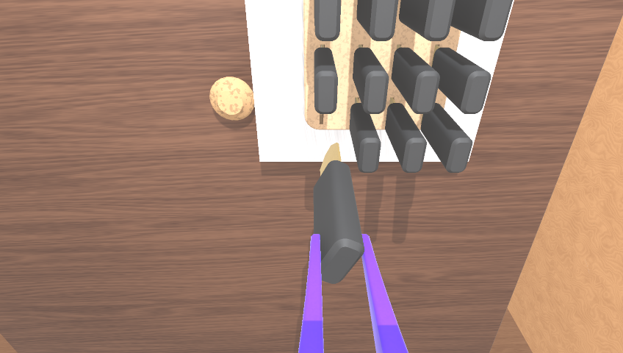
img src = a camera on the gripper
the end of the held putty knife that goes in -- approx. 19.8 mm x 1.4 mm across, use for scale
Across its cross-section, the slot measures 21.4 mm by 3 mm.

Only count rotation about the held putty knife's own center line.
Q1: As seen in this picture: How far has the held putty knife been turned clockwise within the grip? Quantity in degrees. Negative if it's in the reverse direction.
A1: 27
